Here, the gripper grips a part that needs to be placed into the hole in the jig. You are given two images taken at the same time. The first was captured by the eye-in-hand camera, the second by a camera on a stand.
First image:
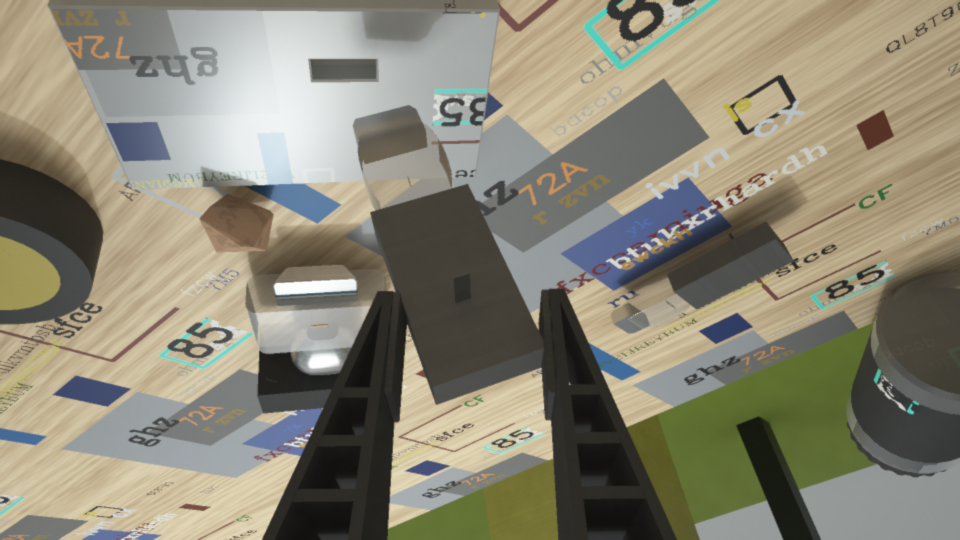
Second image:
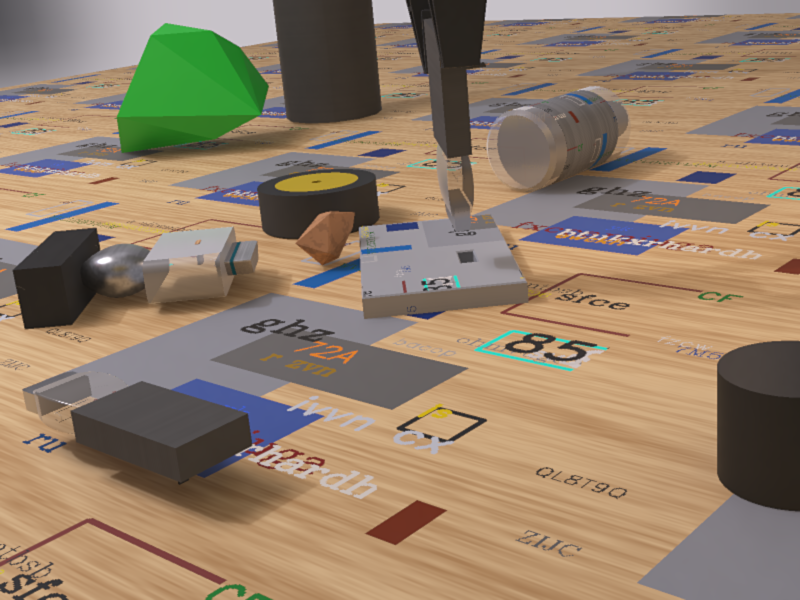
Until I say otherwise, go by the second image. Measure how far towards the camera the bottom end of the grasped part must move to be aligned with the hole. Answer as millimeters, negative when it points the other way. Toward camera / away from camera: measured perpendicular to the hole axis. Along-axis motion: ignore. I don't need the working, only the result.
-8
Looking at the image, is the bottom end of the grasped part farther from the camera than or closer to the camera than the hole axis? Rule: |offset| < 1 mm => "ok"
closer
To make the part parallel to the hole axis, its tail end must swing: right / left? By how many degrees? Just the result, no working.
0°
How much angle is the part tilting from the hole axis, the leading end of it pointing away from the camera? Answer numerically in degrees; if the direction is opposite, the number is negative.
+12
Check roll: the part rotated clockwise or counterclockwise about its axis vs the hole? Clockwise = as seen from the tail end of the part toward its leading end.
counterclockwise
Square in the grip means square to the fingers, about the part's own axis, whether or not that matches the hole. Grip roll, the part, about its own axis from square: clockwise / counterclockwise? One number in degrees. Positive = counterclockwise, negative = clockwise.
-1
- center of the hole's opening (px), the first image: [344, 70]
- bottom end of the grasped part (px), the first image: [383, 119]
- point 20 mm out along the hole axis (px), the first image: [348, 132]
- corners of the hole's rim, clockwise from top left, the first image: [310, 60], [376, 60], [376, 80], [312, 80]
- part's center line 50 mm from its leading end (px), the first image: [463, 311]
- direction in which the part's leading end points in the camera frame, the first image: [-0.35, -0.78, 0.52]
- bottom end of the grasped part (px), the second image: [458, 223]
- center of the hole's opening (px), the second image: [467, 256]
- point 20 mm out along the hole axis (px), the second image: [462, 196]
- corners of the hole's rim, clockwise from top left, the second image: [457, 251], [472, 249], [477, 261], [461, 262]
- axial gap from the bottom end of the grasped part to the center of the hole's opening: 13 mm
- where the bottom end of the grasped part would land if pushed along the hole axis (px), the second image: [461, 263]
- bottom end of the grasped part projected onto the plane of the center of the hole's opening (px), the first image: [379, 80]
